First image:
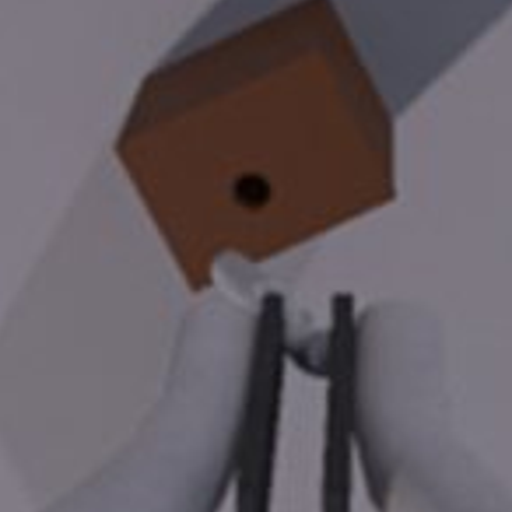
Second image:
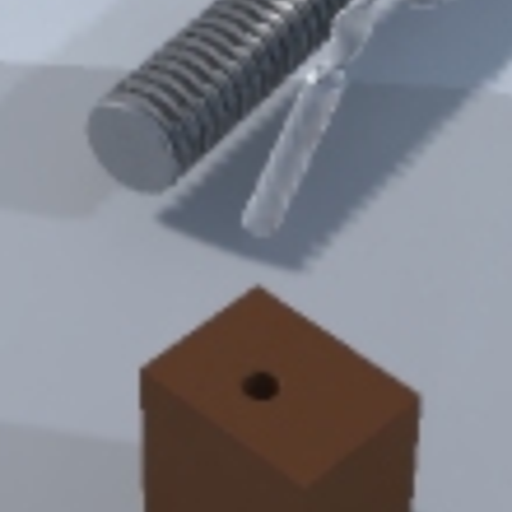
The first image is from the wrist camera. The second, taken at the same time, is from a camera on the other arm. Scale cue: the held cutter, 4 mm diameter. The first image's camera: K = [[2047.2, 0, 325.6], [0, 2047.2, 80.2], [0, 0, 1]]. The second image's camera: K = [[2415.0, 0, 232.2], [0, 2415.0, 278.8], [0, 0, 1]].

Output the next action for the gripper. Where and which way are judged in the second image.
Tilt the held cutter's rear end 16° to the left and 6° away from the viewer, pivoting on its leading end. Shift the held cutter 0.7 mm to the right and 0.6 mm toward the viewer. Then slide it straight in.
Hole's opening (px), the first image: (252, 191)
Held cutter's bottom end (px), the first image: (230, 269)
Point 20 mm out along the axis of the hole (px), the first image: (240, 251)
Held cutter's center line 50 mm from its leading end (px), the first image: (312, 347)
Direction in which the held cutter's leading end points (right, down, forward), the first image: [-0.17, -0.03, 0.98]
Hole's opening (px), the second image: (261, 384)
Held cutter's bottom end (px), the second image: (258, 225)
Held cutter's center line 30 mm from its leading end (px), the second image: (347, 36)
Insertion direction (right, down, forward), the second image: [-0.01, 0.72, 0.69]
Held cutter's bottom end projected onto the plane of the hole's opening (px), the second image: (255, 380)
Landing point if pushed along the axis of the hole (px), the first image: (245, 195)
